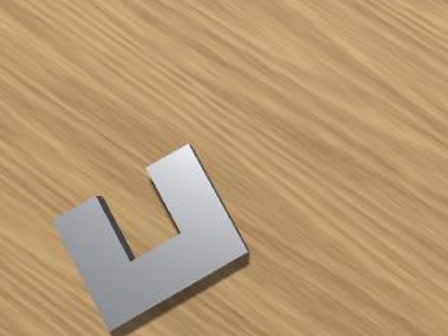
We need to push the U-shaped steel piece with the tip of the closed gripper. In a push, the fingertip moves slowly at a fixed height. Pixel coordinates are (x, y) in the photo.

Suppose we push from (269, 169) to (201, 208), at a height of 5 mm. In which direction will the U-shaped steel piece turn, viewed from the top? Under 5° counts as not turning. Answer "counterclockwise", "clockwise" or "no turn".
no turn
